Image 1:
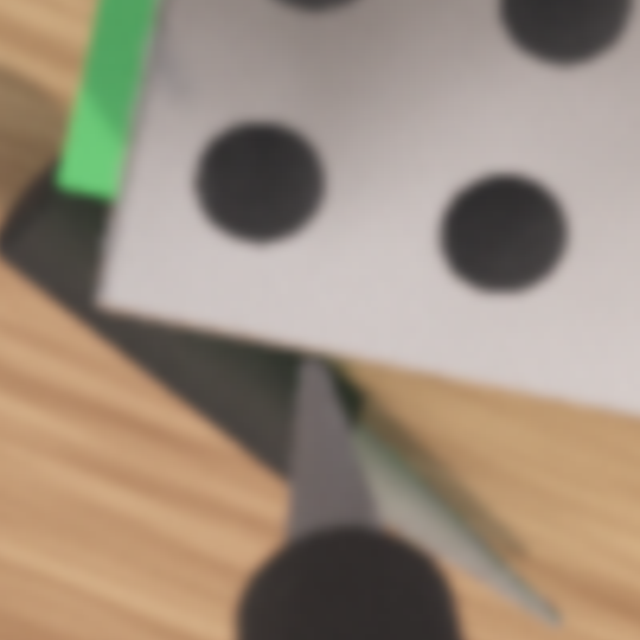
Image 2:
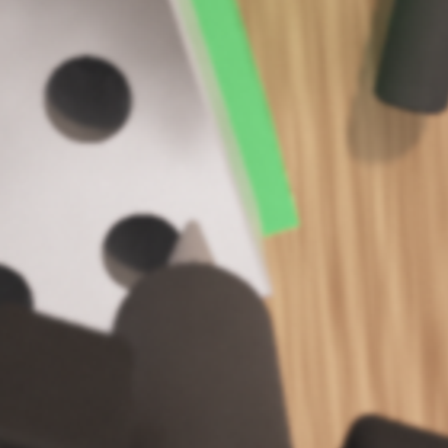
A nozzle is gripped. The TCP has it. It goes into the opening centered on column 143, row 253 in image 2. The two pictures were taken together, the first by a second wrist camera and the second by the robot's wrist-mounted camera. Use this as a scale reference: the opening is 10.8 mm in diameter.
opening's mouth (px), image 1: (259, 183)
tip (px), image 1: (313, 369)
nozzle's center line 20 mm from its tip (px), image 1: (328, 489)
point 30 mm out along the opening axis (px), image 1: (253, 330)
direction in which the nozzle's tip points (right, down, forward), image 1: [-0.09, -0.38, 0.92]
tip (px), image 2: (192, 227)
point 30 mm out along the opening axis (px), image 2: (138, 346)
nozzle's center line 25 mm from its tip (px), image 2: (192, 293)
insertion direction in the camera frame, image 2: [-0.02, -0.44, 0.90]
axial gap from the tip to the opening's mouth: 15.6 mm
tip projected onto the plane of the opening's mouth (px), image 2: (190, 187)
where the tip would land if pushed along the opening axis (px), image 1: (313, 291)
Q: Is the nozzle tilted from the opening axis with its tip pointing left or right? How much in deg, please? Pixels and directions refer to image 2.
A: 0.8° right
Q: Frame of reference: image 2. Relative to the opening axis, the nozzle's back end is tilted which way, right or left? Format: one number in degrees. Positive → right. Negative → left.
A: -0.8
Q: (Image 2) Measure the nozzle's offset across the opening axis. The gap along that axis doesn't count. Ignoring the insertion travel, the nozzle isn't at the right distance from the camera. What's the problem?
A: It's too close to the camera.
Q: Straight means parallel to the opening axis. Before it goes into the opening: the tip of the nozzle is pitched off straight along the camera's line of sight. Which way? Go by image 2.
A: Away from the lens
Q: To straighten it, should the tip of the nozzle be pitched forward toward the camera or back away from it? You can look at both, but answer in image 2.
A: The tip should be pitched forward toward the camera.
